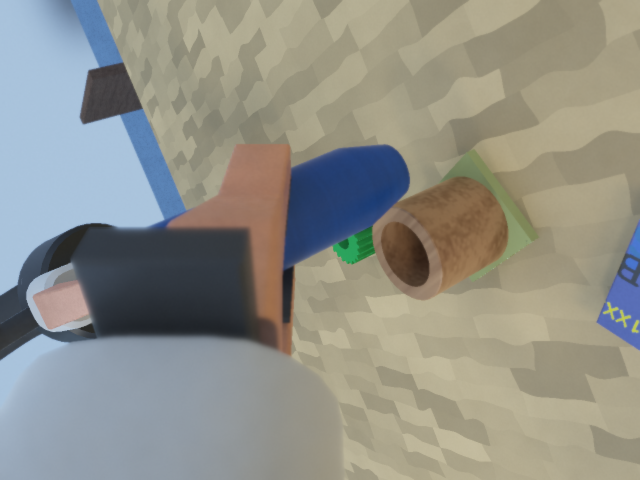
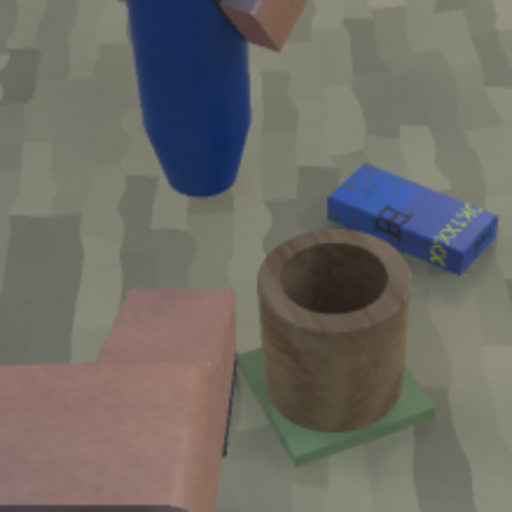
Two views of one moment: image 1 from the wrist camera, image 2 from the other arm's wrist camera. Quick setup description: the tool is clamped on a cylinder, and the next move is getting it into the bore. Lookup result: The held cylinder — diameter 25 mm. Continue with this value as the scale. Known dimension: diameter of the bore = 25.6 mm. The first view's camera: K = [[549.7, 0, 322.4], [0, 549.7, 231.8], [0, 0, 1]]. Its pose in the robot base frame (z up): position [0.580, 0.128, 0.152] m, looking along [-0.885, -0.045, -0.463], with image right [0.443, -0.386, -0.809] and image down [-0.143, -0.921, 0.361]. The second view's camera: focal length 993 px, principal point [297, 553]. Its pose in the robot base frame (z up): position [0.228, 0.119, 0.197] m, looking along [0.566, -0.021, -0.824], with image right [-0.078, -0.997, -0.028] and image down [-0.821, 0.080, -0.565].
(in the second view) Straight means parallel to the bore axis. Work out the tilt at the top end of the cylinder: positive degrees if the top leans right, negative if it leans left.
+2°
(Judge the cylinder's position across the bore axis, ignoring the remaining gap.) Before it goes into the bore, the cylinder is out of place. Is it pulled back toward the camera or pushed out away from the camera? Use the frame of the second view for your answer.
Pushed out
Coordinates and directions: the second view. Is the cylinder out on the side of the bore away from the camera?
Yes
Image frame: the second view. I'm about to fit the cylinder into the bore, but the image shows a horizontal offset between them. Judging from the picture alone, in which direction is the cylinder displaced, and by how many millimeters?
Left, 30.2 mm.
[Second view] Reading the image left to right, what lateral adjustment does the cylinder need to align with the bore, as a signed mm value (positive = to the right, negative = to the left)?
+30.2 mm
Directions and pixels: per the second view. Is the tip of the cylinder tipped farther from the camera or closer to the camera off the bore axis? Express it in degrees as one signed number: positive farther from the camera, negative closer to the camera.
1
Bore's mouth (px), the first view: [404, 254]
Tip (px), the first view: [390, 170]
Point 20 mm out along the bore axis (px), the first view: [361, 276]
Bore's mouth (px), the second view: [333, 277]
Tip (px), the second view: [201, 175]
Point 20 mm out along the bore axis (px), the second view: [334, 205]
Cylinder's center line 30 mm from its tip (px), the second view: [191, 56]
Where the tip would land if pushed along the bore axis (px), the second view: [206, 214]
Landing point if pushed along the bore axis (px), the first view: [417, 159]
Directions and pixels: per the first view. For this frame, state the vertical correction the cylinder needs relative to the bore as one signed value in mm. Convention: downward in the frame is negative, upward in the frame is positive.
-27.2 mm
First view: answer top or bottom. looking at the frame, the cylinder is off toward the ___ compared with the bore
top
